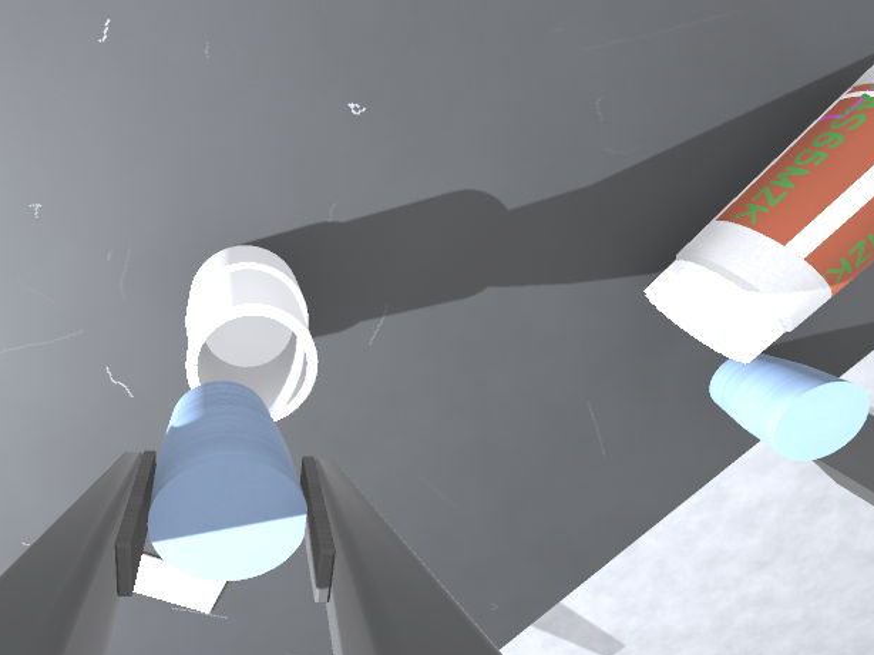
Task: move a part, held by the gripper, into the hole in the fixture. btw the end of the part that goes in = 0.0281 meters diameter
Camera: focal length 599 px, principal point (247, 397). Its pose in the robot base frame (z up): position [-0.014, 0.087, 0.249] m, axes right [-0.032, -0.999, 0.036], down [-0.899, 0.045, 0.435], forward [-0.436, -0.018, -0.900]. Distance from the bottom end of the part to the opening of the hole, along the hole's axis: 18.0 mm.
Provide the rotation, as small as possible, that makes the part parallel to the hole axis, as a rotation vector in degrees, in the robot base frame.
[-3, 5, 0]
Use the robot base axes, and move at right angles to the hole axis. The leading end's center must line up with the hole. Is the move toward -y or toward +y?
-y
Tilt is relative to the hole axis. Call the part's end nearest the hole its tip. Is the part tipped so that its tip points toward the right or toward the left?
Its tip points toward the left.
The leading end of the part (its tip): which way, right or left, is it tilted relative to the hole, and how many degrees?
Left, 3°
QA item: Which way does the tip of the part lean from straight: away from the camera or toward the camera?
The tip leans 5° toward the camera.
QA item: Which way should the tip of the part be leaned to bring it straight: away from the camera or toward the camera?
The tip should be leaned 5° away from the camera.
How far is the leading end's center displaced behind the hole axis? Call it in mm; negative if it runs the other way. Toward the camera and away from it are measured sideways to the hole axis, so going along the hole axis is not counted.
6.0
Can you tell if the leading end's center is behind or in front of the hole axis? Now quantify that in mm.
behind, 6.0 mm
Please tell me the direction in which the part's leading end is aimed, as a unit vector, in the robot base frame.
[0.08, 0.05, -1.00]
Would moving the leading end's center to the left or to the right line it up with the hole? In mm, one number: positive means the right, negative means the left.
8.4
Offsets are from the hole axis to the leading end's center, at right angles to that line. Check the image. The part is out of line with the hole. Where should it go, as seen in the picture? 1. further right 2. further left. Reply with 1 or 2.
1
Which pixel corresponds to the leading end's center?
(220, 423)
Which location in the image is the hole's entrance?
(252, 368)
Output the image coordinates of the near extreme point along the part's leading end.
(217, 380)
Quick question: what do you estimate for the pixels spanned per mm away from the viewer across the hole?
3.6
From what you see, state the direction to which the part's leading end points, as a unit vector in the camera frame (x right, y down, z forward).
[-0.08, -0.51, 0.86]
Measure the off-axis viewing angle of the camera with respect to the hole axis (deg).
23°
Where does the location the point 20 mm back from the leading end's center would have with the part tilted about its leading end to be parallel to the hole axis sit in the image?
(220, 470)
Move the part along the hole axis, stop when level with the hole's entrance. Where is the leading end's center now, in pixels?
(220, 390)
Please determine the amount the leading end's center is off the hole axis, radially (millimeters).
10.3 mm
